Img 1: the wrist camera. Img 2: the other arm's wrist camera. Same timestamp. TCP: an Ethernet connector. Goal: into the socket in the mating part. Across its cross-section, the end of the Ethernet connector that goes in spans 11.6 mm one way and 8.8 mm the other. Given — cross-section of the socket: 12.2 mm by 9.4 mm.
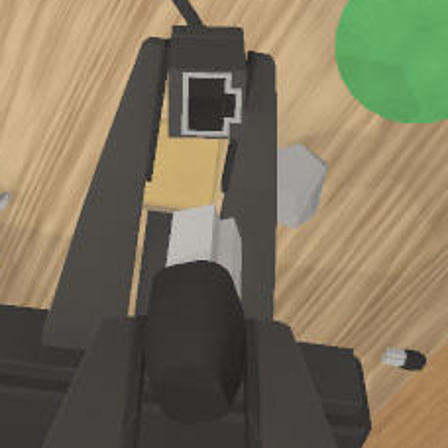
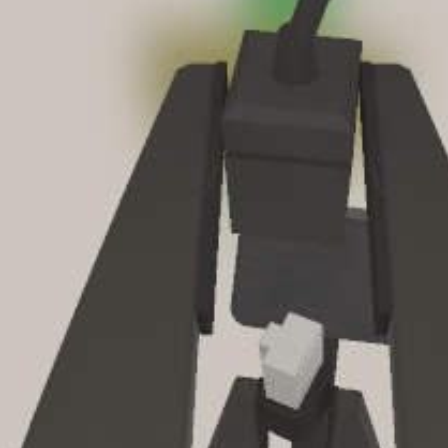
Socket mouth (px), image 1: (206, 104)
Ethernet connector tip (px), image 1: (204, 235)
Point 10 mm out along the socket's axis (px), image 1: (205, 129)
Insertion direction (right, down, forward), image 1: [0.05, -0.75, 0.66]
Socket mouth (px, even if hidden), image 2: (294, 194)
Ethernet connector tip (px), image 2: (291, 342)
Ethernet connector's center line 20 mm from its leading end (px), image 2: (295, 390)
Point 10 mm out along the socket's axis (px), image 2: (294, 235)
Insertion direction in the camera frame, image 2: [0.00, -0.67, -0.74]
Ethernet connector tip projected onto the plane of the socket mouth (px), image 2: (292, 203)
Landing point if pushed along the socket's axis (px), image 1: (206, 112)

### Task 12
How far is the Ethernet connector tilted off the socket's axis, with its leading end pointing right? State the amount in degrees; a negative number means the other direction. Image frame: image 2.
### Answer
-2

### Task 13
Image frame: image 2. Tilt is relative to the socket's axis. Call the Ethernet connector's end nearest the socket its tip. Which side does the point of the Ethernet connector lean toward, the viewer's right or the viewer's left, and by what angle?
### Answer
The viewer's left, 2°

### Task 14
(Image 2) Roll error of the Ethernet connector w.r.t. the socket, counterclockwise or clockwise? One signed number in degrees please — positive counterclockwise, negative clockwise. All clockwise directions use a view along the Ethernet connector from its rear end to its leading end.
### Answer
18

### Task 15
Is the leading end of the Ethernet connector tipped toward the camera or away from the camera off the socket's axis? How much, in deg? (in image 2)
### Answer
1° away

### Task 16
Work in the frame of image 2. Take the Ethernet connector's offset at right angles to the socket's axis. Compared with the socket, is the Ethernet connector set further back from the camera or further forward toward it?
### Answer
Further forward

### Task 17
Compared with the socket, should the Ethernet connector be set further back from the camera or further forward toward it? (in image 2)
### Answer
Further back

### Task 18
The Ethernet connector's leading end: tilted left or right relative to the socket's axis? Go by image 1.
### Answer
Right
